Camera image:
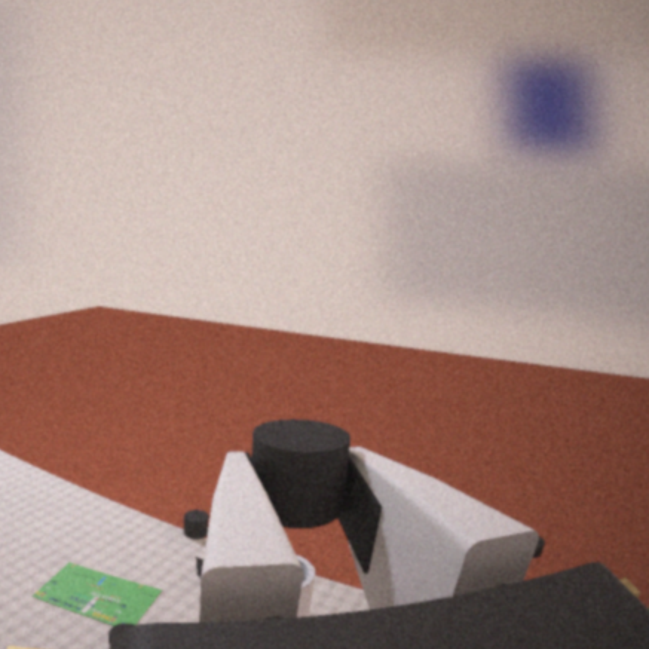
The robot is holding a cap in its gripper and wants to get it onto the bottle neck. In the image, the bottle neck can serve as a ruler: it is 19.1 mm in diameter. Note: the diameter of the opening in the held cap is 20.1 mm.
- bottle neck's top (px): [280, 570]
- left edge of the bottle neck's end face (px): [245, 567]
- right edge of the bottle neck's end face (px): [315, 573]
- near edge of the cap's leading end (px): [292, 529]
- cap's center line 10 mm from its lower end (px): [298, 469]

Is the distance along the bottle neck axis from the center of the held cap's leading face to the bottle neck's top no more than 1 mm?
no
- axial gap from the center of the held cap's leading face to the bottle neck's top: 24.2 mm
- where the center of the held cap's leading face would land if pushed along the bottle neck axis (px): [285, 585]
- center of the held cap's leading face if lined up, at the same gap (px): [288, 494]
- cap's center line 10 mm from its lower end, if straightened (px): [298, 470]

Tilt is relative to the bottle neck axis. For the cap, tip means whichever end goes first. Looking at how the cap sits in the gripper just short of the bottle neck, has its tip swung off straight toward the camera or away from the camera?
Its tip has swung 3° toward the camera.

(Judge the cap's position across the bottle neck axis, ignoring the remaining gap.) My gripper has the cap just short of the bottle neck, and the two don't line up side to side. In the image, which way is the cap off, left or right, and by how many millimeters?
Right, 2.0 mm

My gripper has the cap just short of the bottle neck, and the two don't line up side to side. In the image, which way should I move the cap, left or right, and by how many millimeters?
Left, 2.0 mm

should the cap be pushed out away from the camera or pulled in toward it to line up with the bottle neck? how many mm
pushed out away from the camera, 6.3 mm

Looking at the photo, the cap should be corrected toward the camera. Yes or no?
No
